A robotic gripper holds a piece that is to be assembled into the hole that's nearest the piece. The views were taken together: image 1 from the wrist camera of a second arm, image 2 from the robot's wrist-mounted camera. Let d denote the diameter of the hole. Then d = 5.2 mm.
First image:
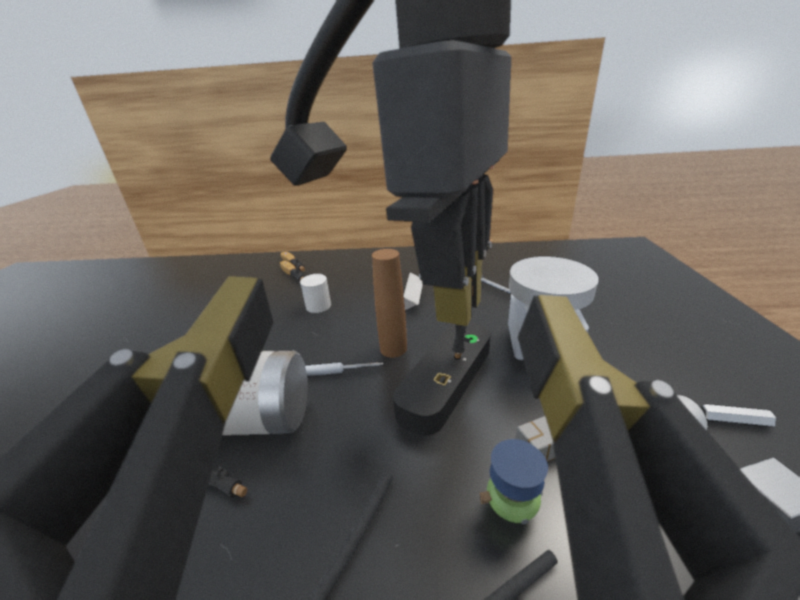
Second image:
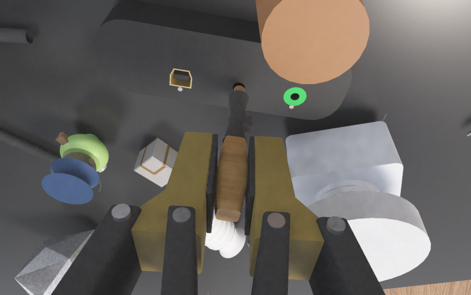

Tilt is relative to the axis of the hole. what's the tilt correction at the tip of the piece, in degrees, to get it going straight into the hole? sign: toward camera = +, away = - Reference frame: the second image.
-3°

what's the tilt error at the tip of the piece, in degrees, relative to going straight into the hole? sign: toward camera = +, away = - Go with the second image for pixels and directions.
+3°

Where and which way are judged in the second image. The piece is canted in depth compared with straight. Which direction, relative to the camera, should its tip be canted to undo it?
Away from the camera
